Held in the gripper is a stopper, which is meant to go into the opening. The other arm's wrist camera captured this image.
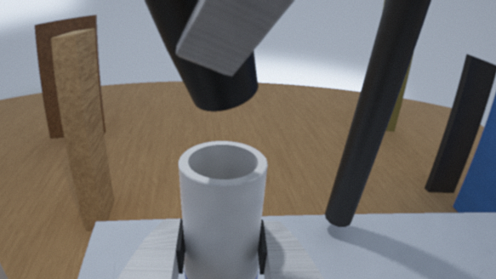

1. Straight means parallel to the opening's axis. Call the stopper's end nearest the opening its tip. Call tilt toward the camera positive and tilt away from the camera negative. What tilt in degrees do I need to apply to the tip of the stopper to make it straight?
+16°
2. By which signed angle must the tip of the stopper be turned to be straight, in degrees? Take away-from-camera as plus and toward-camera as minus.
-16°
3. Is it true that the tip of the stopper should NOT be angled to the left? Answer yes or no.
no
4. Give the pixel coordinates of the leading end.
[225, 90]
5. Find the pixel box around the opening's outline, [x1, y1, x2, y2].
[187, 144, 258, 179]
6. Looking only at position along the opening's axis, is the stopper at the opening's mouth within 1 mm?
No
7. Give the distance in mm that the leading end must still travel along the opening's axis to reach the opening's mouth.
27.2 mm
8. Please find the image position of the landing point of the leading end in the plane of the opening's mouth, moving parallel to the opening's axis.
[223, 160]
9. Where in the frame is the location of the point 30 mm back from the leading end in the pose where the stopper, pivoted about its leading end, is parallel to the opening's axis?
[229, 2]
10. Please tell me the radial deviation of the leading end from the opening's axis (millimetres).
0.0 mm
